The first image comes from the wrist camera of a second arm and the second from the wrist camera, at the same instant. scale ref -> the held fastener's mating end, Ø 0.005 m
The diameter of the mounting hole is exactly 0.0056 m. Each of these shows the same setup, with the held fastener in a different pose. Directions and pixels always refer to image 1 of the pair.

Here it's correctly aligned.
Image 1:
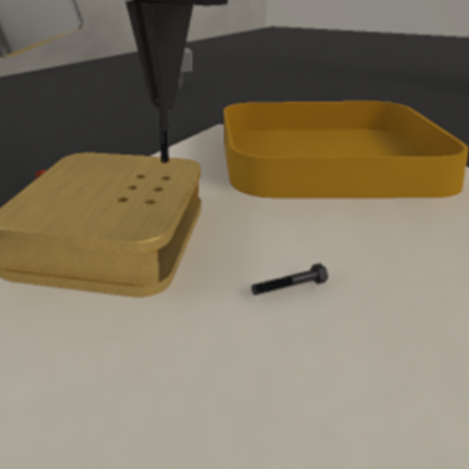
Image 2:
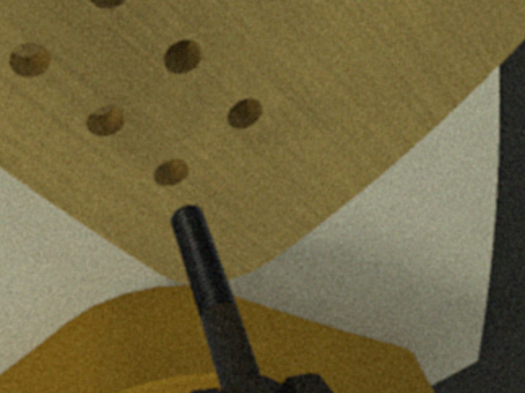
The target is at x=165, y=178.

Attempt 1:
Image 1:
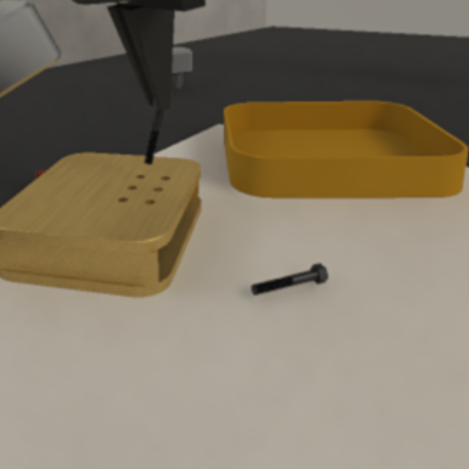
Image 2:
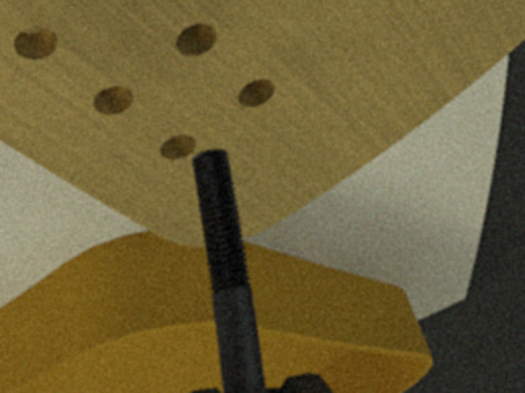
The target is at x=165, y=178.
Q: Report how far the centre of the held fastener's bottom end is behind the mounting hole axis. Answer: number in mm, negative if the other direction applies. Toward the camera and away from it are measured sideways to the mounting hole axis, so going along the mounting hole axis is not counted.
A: -5.0
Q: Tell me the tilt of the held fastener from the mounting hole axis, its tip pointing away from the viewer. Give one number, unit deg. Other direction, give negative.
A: -7
